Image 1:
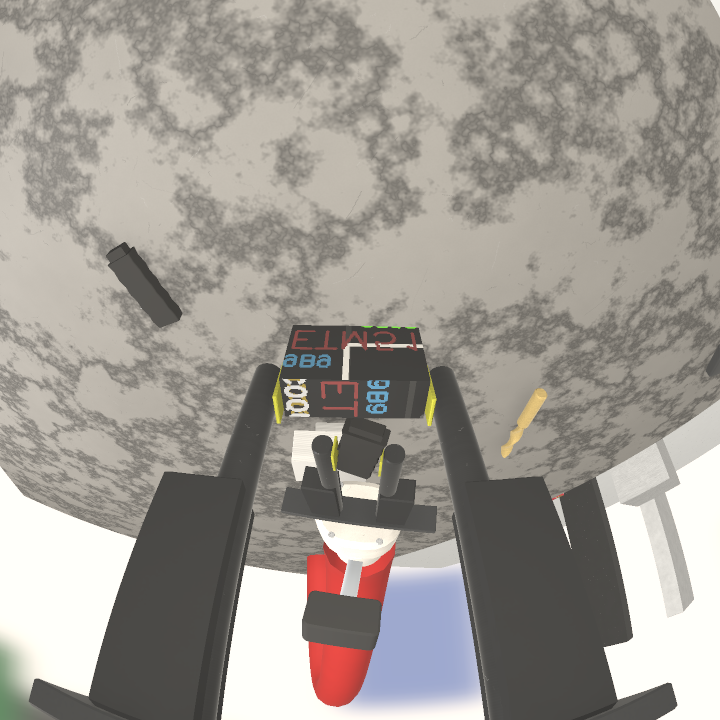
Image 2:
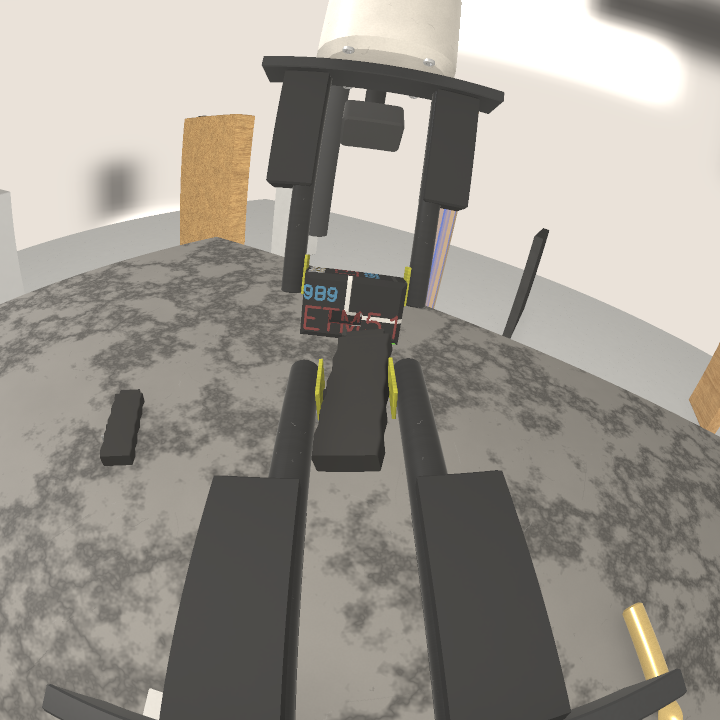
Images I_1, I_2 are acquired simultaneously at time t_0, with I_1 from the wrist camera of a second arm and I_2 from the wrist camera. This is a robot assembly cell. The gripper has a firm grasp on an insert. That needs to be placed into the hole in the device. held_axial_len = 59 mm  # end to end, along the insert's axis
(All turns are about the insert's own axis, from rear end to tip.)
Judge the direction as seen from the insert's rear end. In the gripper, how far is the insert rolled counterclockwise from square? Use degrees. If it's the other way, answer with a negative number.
10

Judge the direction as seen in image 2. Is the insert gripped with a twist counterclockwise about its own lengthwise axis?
yes
